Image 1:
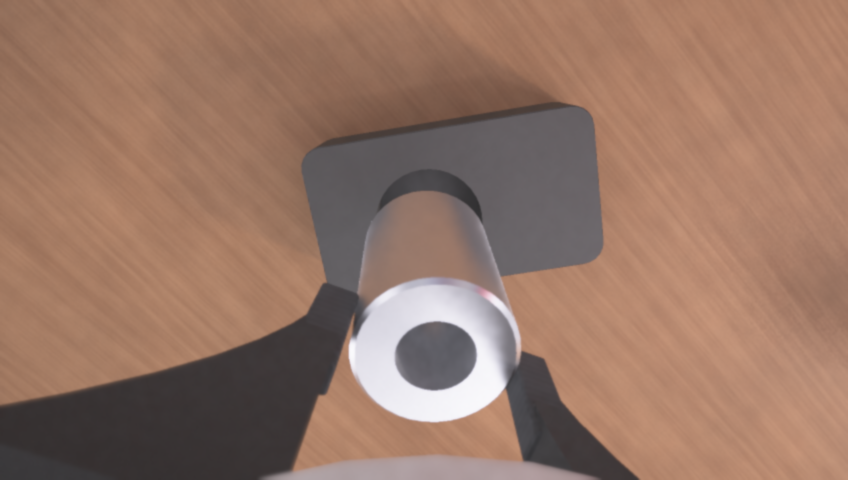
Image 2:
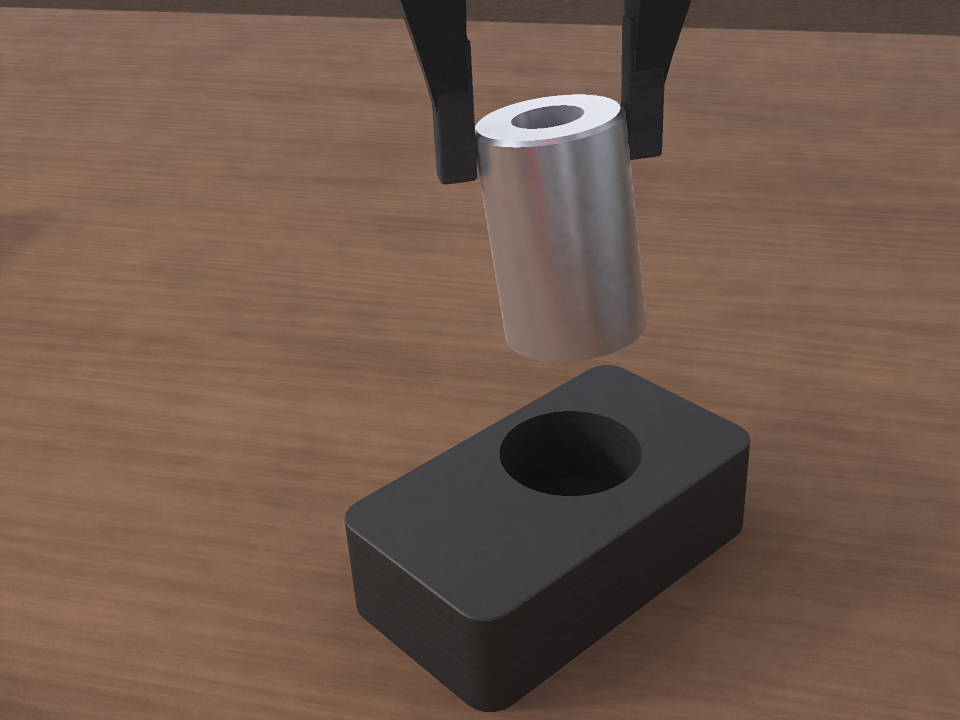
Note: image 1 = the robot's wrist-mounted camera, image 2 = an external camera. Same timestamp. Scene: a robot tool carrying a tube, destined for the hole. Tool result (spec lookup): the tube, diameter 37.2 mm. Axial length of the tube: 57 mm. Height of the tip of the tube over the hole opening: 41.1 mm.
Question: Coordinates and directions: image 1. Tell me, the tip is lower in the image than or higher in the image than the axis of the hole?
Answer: Higher
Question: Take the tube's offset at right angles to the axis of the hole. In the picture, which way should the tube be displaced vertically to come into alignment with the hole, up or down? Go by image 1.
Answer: Down
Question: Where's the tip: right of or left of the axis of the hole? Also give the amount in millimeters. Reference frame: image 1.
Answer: Left, 0.8 mm
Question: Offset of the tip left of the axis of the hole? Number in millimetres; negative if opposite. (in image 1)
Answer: +0.8
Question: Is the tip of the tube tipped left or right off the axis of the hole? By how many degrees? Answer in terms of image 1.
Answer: Left, 3 deg
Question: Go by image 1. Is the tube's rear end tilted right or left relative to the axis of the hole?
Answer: Right
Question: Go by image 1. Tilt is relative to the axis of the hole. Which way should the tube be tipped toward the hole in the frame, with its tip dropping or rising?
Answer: dropping
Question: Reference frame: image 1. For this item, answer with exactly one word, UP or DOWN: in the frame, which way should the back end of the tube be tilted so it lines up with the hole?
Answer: UP
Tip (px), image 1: (426, 248)
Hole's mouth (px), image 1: (429, 222)
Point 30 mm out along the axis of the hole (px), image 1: (428, 244)
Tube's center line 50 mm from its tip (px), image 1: (434, 338)
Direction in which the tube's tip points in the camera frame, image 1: [-0.05, -0.41, 0.91]
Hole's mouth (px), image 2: (570, 451)
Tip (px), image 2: (575, 328)
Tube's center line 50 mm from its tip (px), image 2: (551, 145)
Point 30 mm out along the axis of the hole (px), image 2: (569, 361)
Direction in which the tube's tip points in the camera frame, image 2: [0.15, 0.88, 0.45]
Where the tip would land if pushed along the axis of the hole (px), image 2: (576, 453)
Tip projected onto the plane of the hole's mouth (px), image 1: (427, 217)
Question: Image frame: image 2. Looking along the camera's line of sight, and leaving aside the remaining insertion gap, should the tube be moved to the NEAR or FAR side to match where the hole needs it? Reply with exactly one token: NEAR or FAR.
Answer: FAR
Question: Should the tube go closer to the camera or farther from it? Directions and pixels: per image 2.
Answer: Farther
